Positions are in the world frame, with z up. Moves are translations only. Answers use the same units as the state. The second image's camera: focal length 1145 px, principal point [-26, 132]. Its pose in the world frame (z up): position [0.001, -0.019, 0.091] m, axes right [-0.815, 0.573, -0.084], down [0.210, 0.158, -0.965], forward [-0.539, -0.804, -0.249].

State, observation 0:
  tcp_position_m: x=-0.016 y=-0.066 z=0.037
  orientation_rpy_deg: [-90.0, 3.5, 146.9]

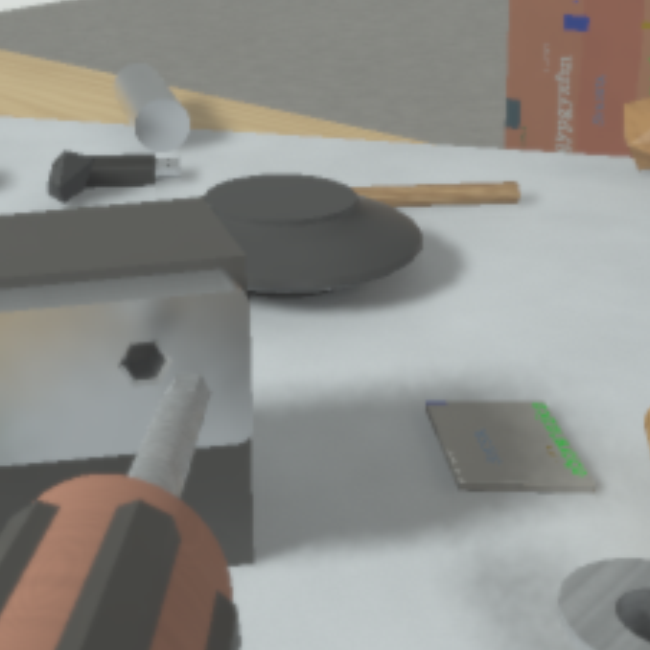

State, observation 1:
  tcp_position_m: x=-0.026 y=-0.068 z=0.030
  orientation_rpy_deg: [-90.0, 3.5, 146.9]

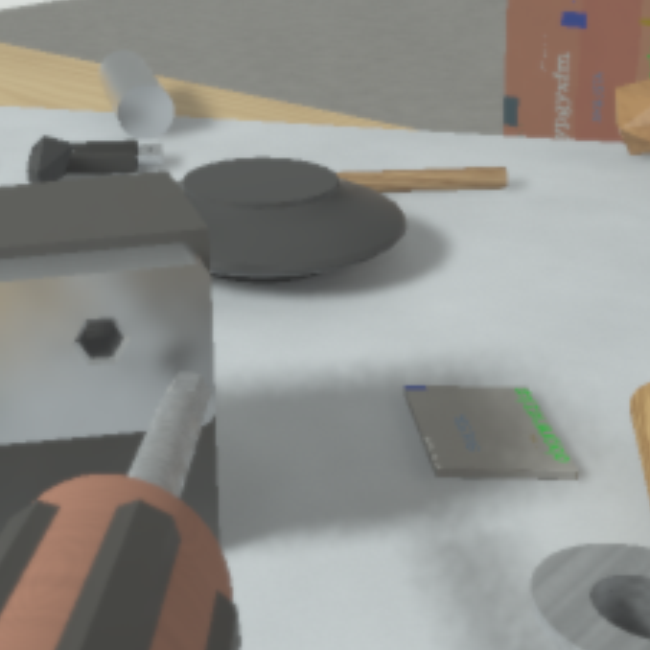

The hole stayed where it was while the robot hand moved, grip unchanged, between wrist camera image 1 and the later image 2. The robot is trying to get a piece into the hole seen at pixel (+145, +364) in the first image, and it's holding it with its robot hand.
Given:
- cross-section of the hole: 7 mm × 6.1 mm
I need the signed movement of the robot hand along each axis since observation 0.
x=-0.010 y=-0.002 z=-0.007

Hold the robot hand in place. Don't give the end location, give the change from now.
x=0.000 y=0.000 z=0.000
